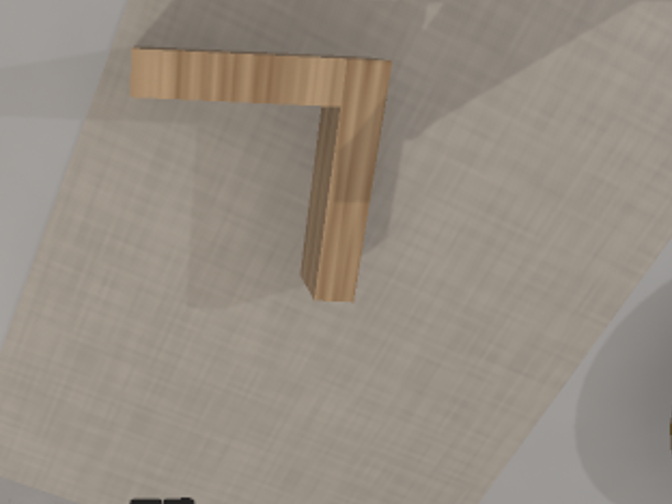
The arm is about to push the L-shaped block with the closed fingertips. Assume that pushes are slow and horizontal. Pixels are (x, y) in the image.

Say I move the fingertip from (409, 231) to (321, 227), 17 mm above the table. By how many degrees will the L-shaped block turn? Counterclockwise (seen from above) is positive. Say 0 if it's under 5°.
-17
